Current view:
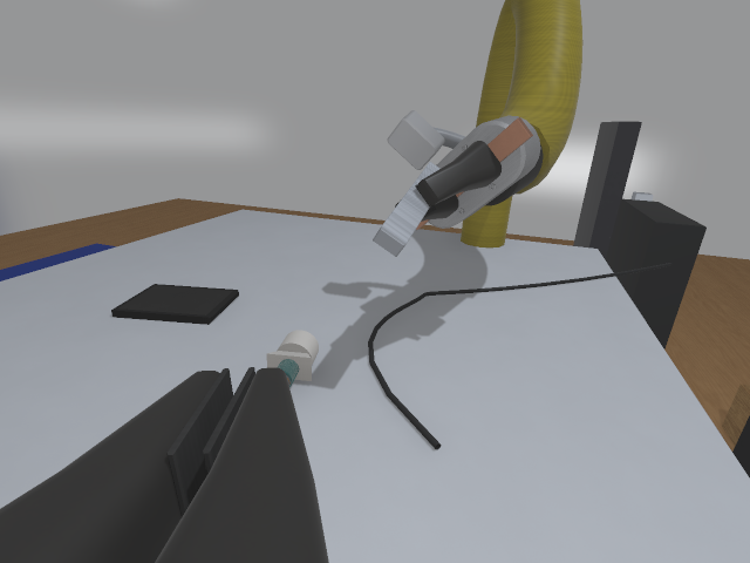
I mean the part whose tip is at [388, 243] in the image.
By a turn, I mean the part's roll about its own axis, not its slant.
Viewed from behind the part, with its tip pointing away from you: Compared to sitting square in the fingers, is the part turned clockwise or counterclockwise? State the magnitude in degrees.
clockwise, 11 deg
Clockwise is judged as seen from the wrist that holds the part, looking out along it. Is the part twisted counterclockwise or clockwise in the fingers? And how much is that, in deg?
clockwise, 11 deg
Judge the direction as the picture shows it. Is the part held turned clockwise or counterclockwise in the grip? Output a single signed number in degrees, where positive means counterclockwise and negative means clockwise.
+11
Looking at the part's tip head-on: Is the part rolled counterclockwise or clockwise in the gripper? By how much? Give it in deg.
counterclockwise, 11 deg
